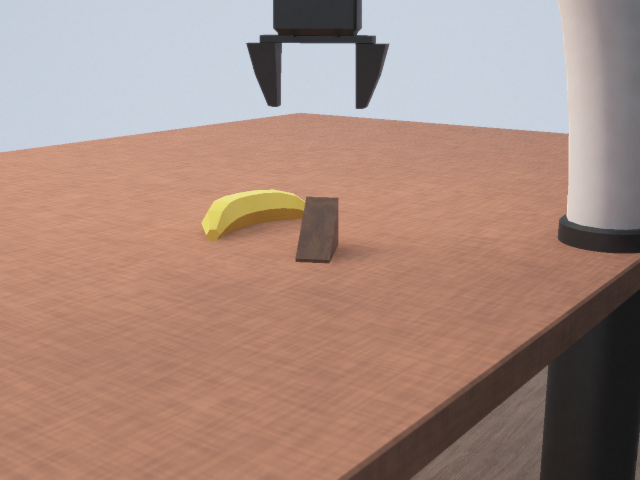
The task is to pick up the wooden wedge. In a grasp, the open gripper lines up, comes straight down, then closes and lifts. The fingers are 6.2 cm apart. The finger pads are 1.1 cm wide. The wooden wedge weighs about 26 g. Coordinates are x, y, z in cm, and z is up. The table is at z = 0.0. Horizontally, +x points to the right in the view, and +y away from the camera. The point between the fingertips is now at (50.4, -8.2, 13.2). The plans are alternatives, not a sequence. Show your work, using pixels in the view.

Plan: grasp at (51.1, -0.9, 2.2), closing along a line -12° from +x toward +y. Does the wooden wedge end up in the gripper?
Open fingertips: (291, 221) and (359, 225)
Their height above the table: 2.2 cm
Way in: clear.
The fingers overlap it by 2.0 cm from their tips.
Width at the pads: 2.8 cm
Once gripped, the pads press on it head-on.
Weight: about 26 g
Center of mass: (319, 233), 1.2 cm horizontally from the middle of where it's gripped
The pads can hold that.
Answer: Yes

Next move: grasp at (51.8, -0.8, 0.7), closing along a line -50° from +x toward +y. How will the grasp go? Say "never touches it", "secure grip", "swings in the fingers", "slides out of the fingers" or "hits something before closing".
Open fingertips: (310, 232) and (355, 246)
Their height above the table: 0.7 cm
Way in: clear.
The fingers overlap it by 3.7 cm from their tips.
They meet a corner or a slope.
That's too steep for friction to hold.
Answer: slides out of the fingers

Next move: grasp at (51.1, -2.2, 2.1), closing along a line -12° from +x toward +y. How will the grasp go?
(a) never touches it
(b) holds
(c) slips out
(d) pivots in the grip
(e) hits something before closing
Open fingertips: (290, 226) and (359, 229)
Their height above the table: 2.1 cm
Way in: clear.
The fingers overlap it by 1.2 cm from their tips.
Width at the pads: 2.9 cm
Once gripped, the pads press on it head-on.
Weight: about 26 g
Center of mass: (319, 233), 0.2 cm horizontally from the middle of where it's gripped
The pads can hold that.
Answer: b

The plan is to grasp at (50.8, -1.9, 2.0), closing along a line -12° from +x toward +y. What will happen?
Open fingertips: (287, 226) and (356, 230)
Their height above the table: 2.0 cm
Way in: clear.
The fingers overlap it by 1.5 cm from their tips.
Width at the pads: 2.9 cm
Once gripped, the pads press on it head-on.
Weight: about 26 g
Center of mass: (319, 233), 0.2 cm horizontally from the middle of where it's gripped
The pads can hold that.
Answer: It's held firmly, and lifts cleanly.

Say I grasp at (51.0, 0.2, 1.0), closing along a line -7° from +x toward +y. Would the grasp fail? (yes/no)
Open fingertips: (289, 233) and (357, 235)
Their height above the table: 1.0 cm
Way in: clear.
The fingers overlap it by 3.4 cm from their tips.
Width at the pads: 2.8 cm
Once gripped, the pads press on it head-on.
Weight: about 26 g
Center of mass: (319, 233), 2.1 cm horizontally from the middle of where it's gripped
The pads can hold that.
Answer: no

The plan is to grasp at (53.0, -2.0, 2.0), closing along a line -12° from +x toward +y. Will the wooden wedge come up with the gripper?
Open fingertips: (312, 227) and (381, 230)
Their height above the table: 2.0 cm
Way in: a finger hits the wooden wedge at (305, 206).
Answer: No.
